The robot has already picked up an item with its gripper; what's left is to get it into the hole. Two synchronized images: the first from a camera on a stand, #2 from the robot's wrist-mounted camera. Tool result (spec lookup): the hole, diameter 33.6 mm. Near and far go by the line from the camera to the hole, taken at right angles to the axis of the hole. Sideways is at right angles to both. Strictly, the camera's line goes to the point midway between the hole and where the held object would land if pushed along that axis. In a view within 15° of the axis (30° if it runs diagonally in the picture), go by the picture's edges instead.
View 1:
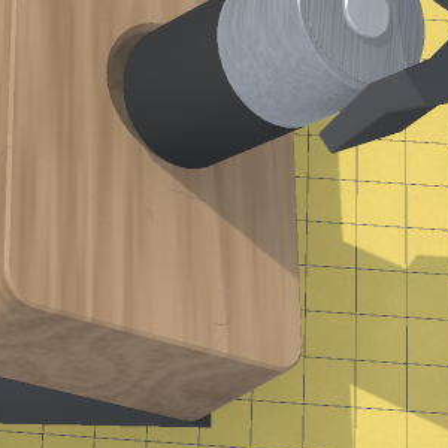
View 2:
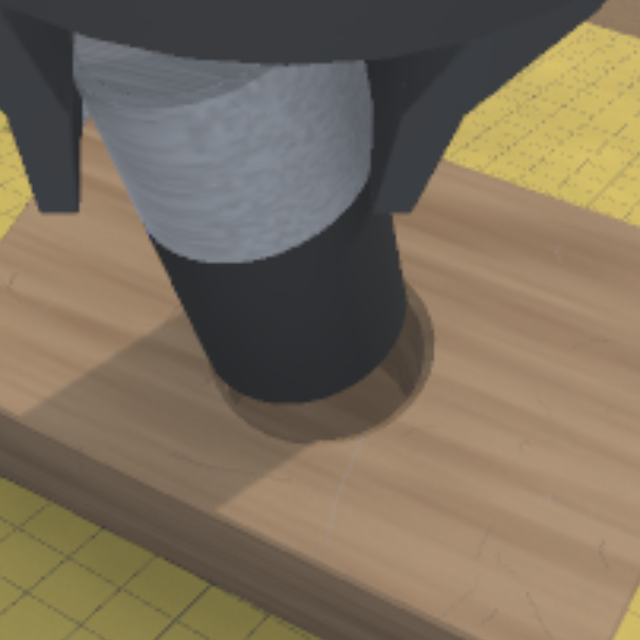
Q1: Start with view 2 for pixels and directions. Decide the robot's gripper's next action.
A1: Swing the item's rear end 9.7° right and 2.8° to the near side, pivoting on its tip. Shift the item 2.8 mm right and 2.6 mm to the near side. Then push it straight in.
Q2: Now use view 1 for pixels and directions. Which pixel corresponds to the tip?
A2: [182, 98]
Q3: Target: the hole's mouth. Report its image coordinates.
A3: [174, 94]
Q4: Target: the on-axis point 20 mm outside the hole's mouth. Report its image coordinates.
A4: [225, 53]
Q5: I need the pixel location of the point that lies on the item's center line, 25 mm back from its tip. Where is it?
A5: [251, 65]
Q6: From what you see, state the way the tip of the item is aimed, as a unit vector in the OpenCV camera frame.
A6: [-0.51, 0.16, 0.84]
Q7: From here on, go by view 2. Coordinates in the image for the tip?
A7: [302, 316]
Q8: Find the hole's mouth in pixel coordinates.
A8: [320, 345]
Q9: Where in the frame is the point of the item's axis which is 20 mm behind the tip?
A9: [275, 235]
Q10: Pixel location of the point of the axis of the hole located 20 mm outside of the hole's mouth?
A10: [319, 270]
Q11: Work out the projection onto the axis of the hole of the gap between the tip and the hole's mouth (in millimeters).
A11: 4.6
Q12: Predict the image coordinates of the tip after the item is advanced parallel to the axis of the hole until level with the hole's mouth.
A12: [302, 332]
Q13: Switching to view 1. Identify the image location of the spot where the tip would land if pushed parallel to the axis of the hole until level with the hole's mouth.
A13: [171, 107]
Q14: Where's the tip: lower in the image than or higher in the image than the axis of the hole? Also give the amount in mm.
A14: 1.8 mm lower
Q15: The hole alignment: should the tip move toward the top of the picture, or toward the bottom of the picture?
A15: Up
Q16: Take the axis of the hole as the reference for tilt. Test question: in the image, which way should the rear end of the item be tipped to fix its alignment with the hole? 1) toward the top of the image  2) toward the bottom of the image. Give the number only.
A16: 1
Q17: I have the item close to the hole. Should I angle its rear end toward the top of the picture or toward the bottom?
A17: Top
